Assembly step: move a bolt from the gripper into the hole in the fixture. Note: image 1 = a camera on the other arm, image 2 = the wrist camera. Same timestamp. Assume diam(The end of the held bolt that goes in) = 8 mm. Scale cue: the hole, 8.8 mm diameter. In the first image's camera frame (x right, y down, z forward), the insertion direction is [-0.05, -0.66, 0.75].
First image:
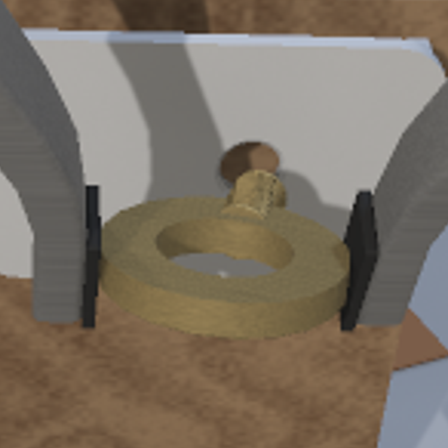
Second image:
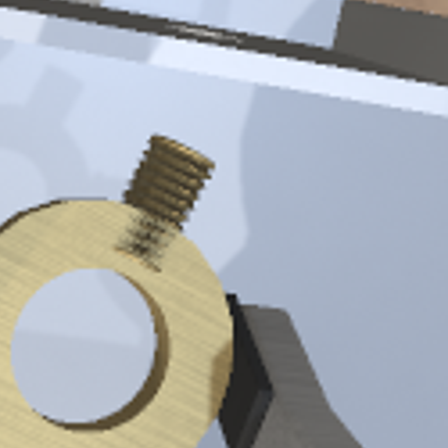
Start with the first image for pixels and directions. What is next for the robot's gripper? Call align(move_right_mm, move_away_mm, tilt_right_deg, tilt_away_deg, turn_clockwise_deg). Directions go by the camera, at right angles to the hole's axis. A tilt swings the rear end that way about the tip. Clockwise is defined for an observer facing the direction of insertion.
align(-0.6, 2.3, 15, 16, 0)
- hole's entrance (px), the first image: (250,171)
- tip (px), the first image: (260,196)
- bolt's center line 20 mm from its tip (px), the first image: (228,253)
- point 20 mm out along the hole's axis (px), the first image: (266,254)
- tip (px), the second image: (183,150)
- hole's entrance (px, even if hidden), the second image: (196,57)
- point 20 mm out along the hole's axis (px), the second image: (158,234)
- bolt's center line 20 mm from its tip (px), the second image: (100,316)
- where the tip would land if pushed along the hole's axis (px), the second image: (203,60)
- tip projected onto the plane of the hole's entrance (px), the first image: (252,157)

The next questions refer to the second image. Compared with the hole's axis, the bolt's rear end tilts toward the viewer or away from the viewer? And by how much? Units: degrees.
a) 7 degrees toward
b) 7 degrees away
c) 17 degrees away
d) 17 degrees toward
d

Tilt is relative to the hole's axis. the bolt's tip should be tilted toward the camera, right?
yes
